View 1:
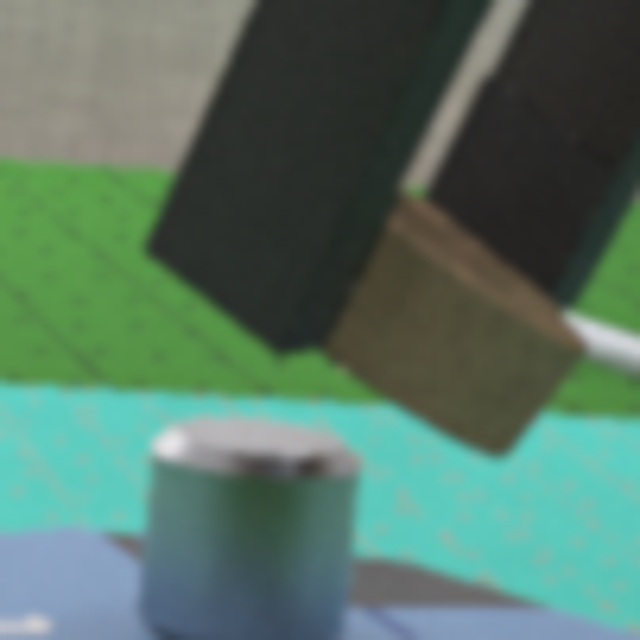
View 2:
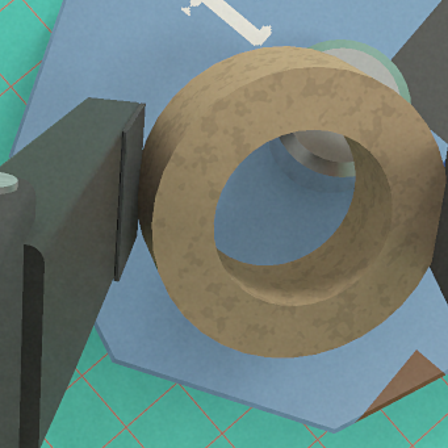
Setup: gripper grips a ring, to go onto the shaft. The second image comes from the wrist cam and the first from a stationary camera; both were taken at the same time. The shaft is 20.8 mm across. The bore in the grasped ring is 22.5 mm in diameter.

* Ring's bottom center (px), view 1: (348, 340)
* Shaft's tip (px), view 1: (259, 435)
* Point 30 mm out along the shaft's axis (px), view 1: (289, 132)
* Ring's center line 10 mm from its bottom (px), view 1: (411, 254)
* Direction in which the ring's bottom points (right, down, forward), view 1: [-0.59, 0.79, 0.19]
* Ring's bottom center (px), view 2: (275, 186)
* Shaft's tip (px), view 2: (343, 105)
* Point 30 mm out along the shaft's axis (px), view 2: (375, 45)
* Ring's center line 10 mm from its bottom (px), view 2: (297, 212)
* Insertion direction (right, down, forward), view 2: [-0.03, 0.08, 1.00]
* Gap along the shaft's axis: 13.0 mm
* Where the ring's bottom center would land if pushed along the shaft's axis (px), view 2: (270, 199)
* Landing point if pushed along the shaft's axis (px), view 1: (334, 476)
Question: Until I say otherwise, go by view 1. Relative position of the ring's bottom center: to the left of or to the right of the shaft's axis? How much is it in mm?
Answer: Right, 7.6 mm
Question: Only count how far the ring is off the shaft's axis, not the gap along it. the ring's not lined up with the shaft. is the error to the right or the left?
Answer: to the right
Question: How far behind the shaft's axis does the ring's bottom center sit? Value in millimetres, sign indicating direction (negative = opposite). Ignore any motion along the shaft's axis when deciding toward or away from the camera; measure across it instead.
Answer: -16.0
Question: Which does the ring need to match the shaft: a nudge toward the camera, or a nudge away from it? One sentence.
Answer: It needs a nudge away from the camera.
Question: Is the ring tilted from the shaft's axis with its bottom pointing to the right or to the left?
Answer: Left
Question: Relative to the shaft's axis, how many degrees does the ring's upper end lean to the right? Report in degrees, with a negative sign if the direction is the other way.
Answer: 30
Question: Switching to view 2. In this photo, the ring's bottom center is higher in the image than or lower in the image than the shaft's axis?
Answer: Lower
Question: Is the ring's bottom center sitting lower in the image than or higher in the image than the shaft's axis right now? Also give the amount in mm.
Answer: Lower, 14.1 mm
